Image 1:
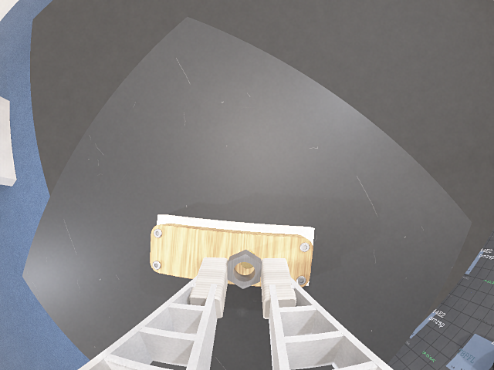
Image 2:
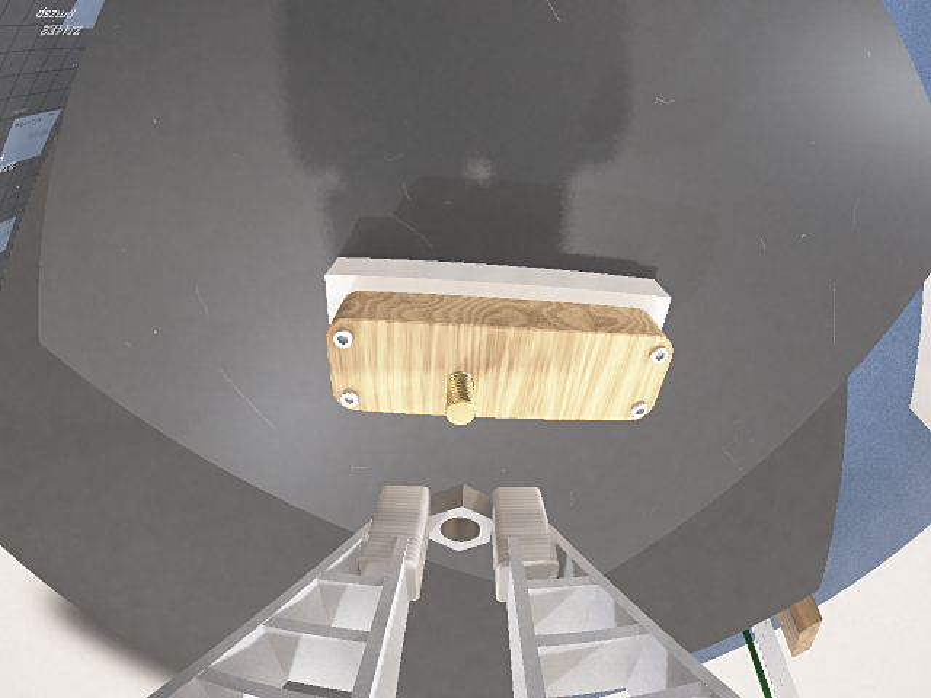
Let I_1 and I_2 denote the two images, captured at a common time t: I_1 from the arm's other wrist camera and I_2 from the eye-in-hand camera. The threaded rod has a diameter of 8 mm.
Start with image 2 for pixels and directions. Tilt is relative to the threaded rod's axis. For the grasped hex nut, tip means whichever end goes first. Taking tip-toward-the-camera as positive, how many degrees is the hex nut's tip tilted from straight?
-6.1 degrees
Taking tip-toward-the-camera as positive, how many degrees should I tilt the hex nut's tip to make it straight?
6.1 degrees
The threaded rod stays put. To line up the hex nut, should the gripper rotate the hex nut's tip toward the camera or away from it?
Rotate the tip 6.1° toward the camera.
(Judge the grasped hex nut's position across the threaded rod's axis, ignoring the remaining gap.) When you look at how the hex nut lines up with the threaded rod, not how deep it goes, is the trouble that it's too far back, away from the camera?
Yes
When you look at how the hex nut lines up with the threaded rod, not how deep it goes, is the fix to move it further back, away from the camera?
No
